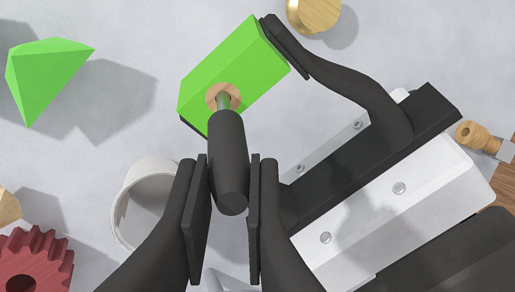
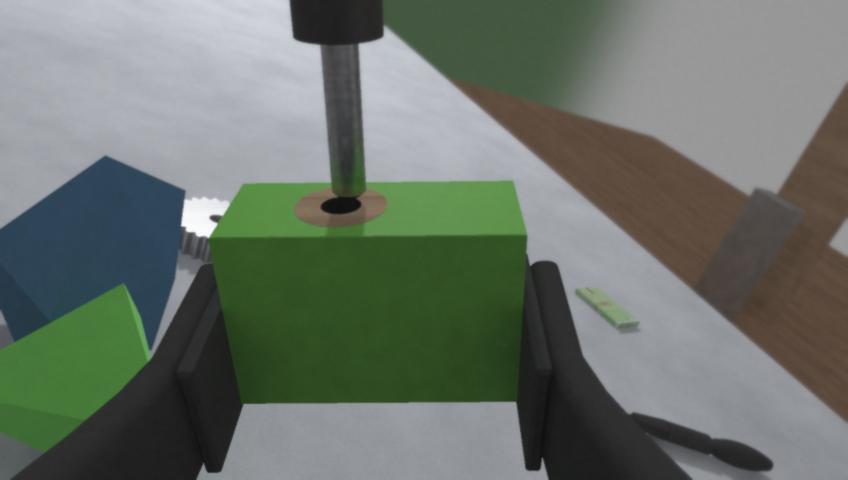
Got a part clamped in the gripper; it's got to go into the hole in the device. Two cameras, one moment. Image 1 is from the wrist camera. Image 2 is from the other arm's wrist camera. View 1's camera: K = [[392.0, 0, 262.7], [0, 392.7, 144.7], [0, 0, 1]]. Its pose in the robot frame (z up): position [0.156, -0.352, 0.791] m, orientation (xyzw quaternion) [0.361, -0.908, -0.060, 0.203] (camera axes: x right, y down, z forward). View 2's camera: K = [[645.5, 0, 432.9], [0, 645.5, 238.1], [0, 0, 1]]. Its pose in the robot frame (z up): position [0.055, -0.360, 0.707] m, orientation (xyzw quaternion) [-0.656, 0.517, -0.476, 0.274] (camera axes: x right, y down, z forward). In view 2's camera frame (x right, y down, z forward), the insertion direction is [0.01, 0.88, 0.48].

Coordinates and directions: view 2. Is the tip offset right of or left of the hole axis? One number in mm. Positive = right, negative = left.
1.1
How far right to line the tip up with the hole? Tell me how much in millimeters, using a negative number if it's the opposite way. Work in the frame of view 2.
-1.1
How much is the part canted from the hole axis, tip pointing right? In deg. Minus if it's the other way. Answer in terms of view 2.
-1
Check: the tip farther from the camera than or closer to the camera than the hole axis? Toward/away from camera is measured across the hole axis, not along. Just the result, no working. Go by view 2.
Farther
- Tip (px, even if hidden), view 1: (222, 95)
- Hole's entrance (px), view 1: (223, 98)
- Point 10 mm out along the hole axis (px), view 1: (224, 114)
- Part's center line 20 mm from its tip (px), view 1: (225, 129)
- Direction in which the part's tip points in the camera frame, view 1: [-0.12, -0.53, 0.84]
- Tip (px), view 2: (349, 194)
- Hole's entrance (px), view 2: (341, 205)
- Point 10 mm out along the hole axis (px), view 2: (333, 122)
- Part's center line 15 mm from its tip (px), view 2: (340, 64)
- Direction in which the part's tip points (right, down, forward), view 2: [0.00, 0.88, 0.48]
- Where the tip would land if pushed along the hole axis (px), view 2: (350, 201)
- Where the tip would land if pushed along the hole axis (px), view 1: (222, 94)
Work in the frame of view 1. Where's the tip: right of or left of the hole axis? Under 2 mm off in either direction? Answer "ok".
ok
